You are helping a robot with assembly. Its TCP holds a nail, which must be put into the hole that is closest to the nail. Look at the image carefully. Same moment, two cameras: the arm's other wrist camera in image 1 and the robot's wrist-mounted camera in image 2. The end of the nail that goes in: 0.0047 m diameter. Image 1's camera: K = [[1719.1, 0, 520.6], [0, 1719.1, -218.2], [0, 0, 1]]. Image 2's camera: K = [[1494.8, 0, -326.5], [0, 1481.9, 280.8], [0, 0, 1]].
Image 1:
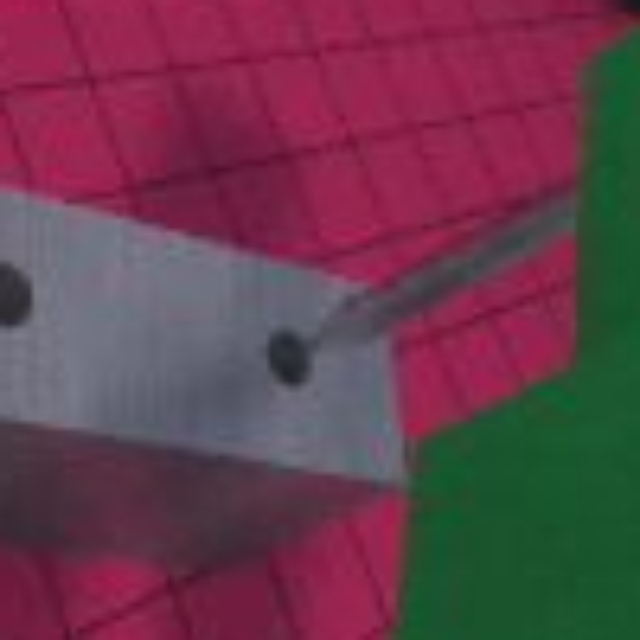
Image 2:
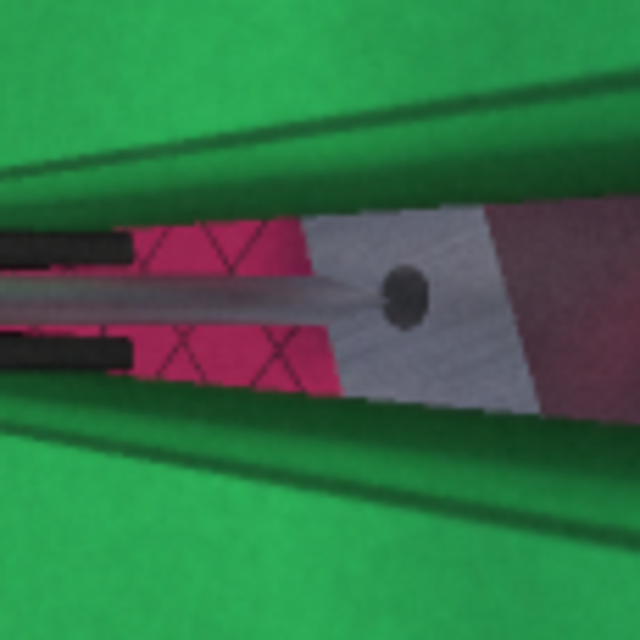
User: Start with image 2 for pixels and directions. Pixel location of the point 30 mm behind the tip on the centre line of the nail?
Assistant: (104, 299)
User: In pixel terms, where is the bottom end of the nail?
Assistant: (386, 301)
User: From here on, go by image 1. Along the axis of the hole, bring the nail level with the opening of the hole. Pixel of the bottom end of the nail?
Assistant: (286, 360)
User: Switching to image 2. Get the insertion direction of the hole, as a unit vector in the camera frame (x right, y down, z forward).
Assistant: [0.96, 0.01, 0.28]
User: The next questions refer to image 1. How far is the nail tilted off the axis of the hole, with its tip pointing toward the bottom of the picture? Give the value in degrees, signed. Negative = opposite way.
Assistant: 0
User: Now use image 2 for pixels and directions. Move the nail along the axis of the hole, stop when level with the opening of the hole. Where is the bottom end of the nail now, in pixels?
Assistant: (408, 301)
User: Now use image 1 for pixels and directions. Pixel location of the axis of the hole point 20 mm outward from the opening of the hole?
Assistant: (426, 282)
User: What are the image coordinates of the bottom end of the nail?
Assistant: (302, 351)
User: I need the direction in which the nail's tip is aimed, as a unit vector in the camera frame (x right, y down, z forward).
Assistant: [-0.73, 0.52, 0.44]
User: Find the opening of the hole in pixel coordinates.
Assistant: (289, 358)
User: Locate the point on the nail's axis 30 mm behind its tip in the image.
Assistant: (515, 233)
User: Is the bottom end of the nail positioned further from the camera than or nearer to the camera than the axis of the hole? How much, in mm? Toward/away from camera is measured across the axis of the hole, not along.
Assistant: nearer, 1 mm
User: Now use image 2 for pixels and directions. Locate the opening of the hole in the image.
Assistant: (404, 297)
